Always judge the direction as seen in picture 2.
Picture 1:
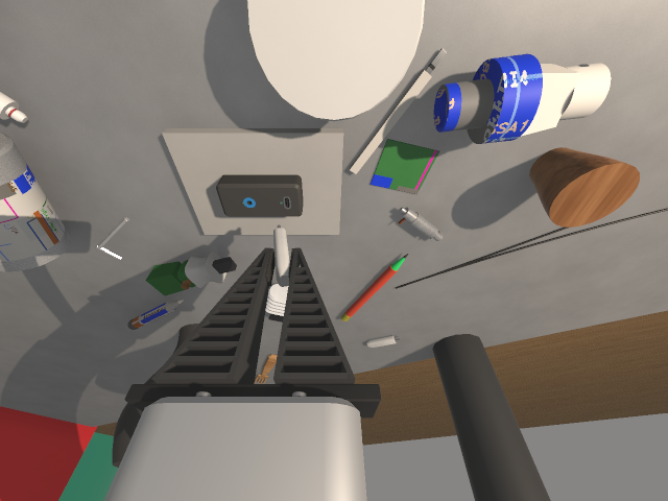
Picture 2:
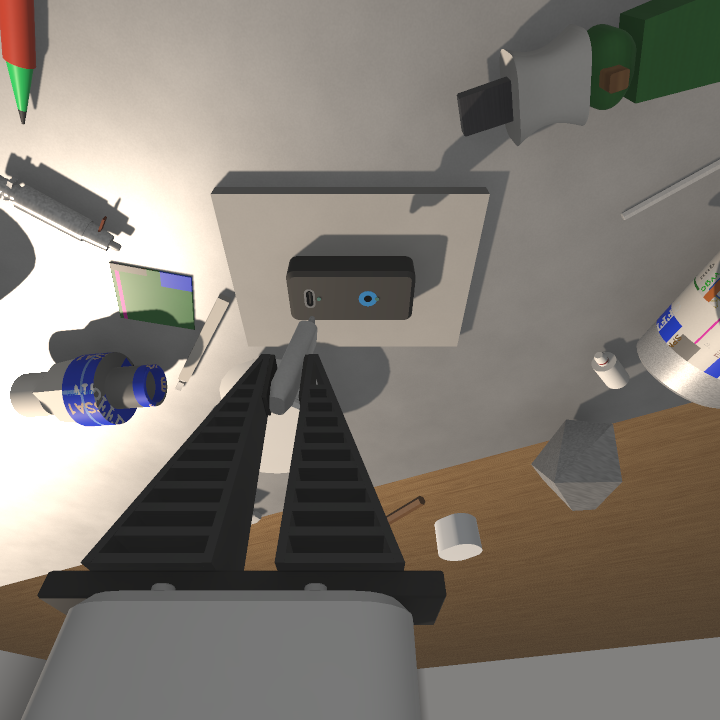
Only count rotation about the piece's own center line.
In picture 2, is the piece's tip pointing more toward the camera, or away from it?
away
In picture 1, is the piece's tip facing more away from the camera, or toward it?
away
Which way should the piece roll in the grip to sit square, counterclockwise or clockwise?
counterclockwise
